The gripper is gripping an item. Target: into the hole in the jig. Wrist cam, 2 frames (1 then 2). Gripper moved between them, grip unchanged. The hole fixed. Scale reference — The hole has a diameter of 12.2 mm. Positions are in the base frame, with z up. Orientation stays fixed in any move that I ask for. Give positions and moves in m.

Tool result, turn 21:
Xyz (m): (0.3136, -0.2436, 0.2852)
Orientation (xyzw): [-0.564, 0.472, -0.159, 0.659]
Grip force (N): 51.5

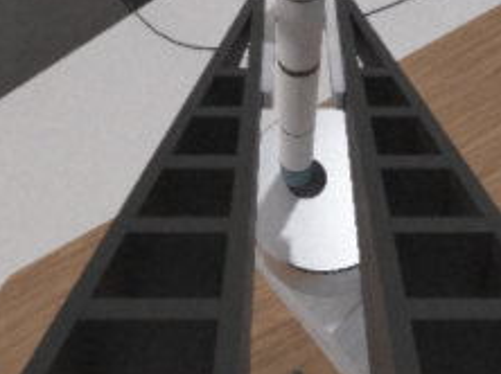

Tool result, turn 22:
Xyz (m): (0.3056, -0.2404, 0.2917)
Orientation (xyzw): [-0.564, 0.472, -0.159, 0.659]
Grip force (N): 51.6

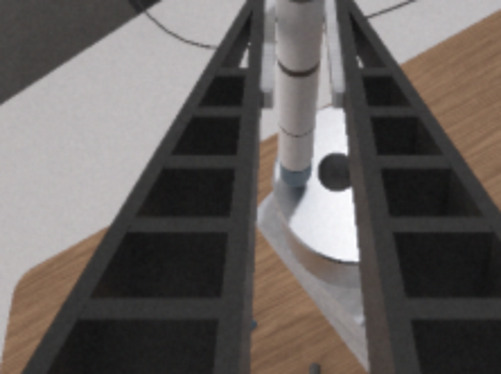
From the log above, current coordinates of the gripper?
(0.3056, -0.2404, 0.2917)

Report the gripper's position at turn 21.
(0.3136, -0.2436, 0.2852)

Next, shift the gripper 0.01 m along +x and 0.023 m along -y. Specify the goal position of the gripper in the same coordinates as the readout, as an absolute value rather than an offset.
(0.3156, -0.2634, 0.2917)
